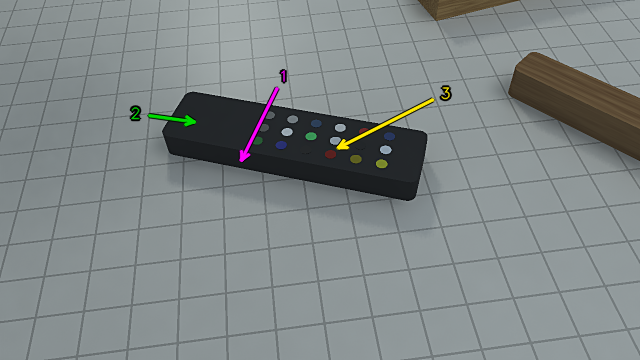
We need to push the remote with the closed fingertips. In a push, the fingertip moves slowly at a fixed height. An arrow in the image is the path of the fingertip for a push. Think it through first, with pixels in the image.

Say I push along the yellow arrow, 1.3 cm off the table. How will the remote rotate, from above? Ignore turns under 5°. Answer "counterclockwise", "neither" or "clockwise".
Center of mass: (293, 143)
Path: (432, 99) to (338, 147)
Looking along the push, its line passes 2.4 cm left of the center of mass.
Pushing on the left turns it clockwise.
Answer: clockwise
